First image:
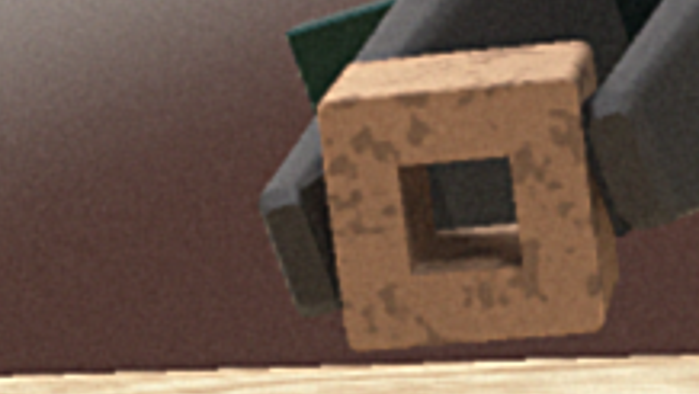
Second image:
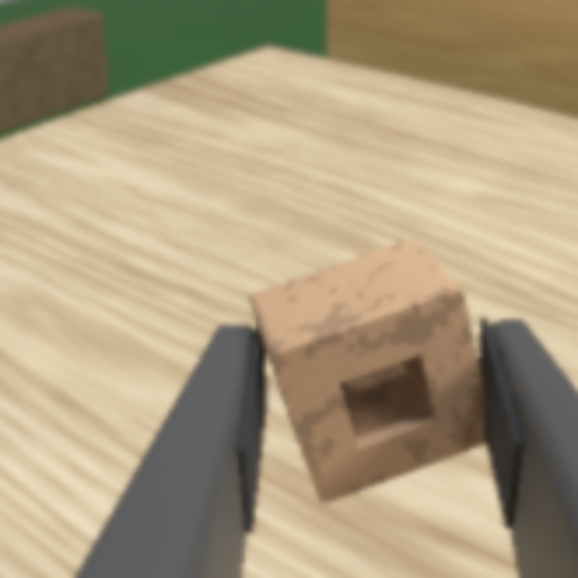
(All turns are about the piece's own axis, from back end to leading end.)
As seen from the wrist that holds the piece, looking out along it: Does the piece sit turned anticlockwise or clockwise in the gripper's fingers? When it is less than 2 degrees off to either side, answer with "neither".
Anticlockwise
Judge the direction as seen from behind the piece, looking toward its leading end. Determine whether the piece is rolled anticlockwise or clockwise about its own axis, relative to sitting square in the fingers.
Anticlockwise
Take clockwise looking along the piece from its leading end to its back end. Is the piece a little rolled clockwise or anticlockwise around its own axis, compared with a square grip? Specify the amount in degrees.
Clockwise, 13 degrees
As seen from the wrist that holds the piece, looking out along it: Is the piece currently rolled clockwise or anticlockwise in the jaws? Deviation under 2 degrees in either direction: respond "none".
Anticlockwise
